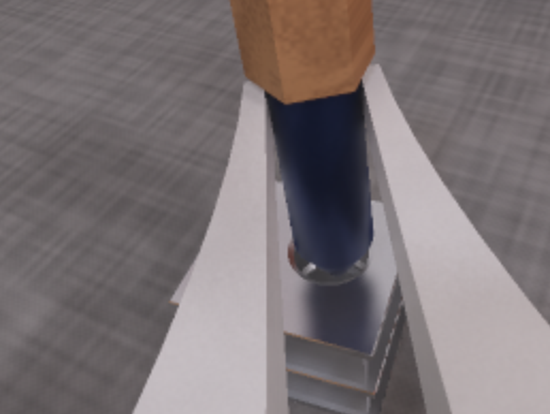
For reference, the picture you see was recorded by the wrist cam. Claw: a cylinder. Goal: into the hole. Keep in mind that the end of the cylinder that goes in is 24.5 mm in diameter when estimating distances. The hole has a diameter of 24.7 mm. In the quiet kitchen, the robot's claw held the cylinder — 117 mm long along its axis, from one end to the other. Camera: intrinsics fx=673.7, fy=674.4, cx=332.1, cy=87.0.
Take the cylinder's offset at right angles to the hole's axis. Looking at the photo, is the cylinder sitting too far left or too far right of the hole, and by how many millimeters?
Too far right, 1.5 mm

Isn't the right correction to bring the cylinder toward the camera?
No

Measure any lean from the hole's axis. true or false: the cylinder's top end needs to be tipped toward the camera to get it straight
true

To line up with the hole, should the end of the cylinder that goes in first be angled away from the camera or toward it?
away

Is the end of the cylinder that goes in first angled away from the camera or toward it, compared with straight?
toward
